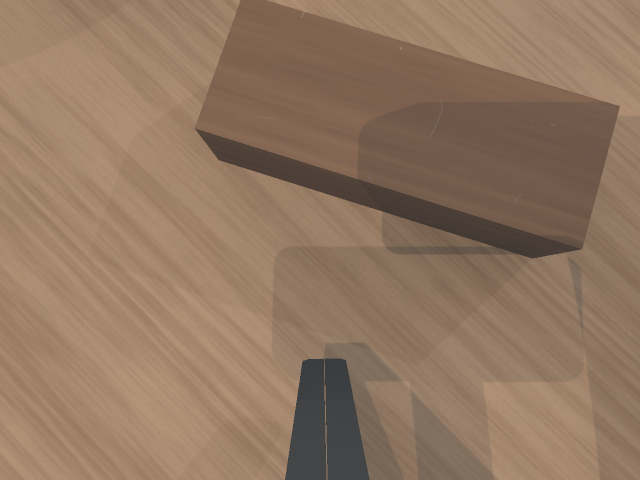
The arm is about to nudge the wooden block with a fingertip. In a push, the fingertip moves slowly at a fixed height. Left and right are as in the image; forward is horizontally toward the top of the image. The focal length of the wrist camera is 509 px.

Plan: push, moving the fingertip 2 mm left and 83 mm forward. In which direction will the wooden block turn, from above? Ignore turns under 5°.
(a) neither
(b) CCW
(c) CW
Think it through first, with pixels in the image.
The push goes from [324, 368] to [315, 23].
In the image, it goes mostly up.
The center of mass is at [398, 135].
The push's line passes left of the center of mass.
Pushing up, left of the center of mass, turns it clockwise.
Answer: c
